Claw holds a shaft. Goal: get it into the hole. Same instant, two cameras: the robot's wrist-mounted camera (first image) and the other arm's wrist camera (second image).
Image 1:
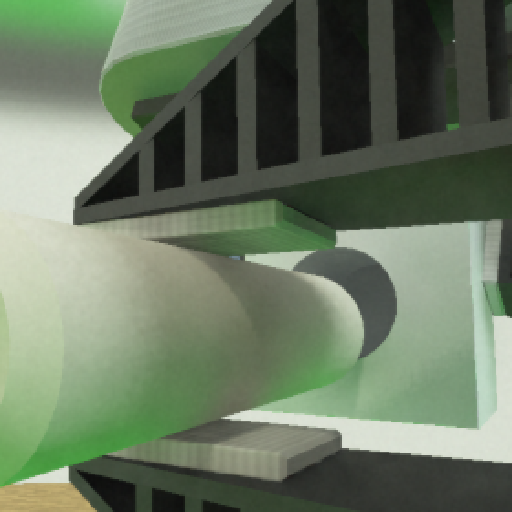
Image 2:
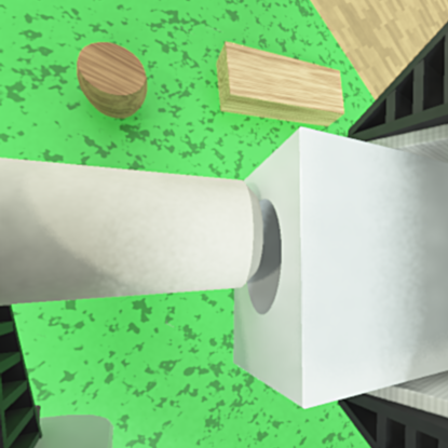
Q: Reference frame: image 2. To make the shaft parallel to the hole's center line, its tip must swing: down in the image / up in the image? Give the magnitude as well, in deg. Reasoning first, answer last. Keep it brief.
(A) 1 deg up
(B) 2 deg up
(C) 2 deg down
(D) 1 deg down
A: Tip at [251, 234]
20 mm back along its center line: [100, 232]
If it were straight, that would be at [99, 227]
The difference has a component of 4.9 px down in the image
At about 7.29 px/mm, that's 4.9 / 7.29 = 0.7 mm
Its tail end leans asin(0.7 / 20) = 2° that way, so its tip points up in the image
Final answer: C
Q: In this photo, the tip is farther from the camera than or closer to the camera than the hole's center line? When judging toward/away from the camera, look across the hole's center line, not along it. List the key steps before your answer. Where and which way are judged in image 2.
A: Image 2: tip at [251, 234], hole at [261, 256]
Image 1: tip at [309, 330], hole at [335, 304]
Let g be the gap along the axis, d the offset away from image 2's camera, and s the offset downward in image 2
s ≈ -3.6 mm
In image 2 it looks 1.7 mm out along the axis: 0.96 g + 0.29 d + 0.01 s = 1.7
In image 1 it looks 4.9 mm across the axis (down is positive): 1.0 d - 0.06 s = 4.9
Solving: g = 0.4 mm, d = 4.7 mm
Final answer: farther
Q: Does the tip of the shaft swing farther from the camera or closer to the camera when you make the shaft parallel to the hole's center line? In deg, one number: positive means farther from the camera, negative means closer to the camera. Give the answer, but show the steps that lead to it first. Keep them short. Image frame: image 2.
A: Tip at [251, 234]
20 mm back along its center line: [100, 232]
If it were straight, that would be at [99, 227]
The difference has a component of 0.2 px farther from the camera
At about 0.5 px/mm, that's 0.2 / 0.5 = 0.4 mm
Its tail end leans asin(0.4 / 20) = 1° that way, so its tip points closer to the camera
Final answer: 1
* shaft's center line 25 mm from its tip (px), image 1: [246, 333]
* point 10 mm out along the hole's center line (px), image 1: [313, 300]
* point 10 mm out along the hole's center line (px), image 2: [190, 255]
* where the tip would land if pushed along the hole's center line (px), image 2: [253, 234]
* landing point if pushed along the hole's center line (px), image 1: [310, 330]
